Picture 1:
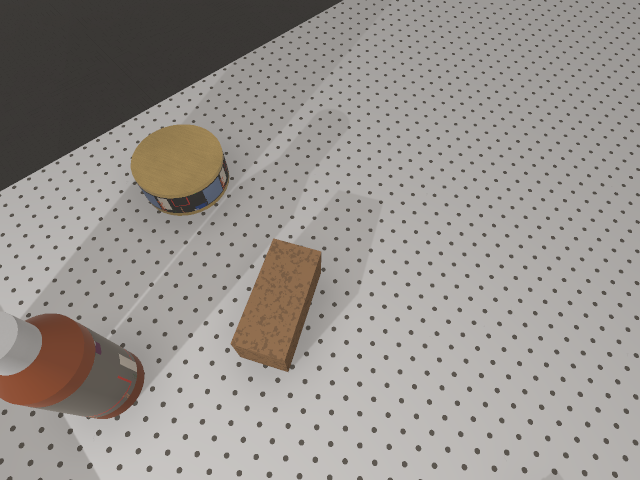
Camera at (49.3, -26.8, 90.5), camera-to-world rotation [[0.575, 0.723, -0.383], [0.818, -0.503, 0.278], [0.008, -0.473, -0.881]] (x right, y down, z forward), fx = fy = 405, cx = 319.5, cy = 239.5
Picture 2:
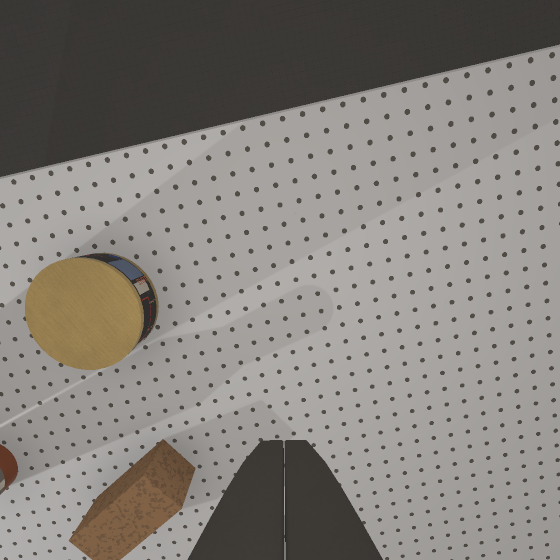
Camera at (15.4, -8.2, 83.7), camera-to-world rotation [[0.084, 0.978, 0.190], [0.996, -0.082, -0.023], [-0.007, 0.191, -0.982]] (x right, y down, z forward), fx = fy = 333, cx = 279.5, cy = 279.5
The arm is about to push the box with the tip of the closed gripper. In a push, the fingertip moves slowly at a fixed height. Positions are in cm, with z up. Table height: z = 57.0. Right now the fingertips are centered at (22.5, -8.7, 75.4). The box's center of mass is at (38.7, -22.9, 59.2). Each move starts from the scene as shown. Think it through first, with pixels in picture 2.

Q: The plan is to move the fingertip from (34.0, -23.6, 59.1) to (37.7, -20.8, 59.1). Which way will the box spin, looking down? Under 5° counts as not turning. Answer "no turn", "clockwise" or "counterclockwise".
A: Center of mass: (136, 502)
Path: (118, 455) to (158, 489)
Looking along the push, its line passes 2.3 cm left of the center of mass.
Pushing on the left turns it clockwise.
Answer: clockwise

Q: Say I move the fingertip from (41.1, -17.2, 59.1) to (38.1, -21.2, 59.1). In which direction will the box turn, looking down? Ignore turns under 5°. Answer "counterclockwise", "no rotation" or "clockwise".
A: Center of mass: (136, 502)
Path: (204, 519) to (154, 493)
Looking along the push, its line passes 1.5 cm right of the center of mass.
Pushing on the right turns it counterclockwise.
Answer: counterclockwise

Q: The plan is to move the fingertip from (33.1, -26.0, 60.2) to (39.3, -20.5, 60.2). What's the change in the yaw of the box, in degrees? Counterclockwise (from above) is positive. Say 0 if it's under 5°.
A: Center of mass: (136, 502)
Path: (80, 456) to (160, 517)
Looking along the push, its line passes 1.4 cm left of the center of mass.
Pushing on the left turns it clockwise.
Answer: -53

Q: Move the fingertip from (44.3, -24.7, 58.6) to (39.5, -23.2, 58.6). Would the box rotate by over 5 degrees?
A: Center of mass: (136, 502)
Path: (129, 549) to (136, 504)
Looking along the push, its line passes 0.1 cm left of the center of mass.
The fingertip meets that side 55° from head-on, so it slides along it, and the force ends up left of the center of mass.
That turns it clockwise.
Answer: Yes.
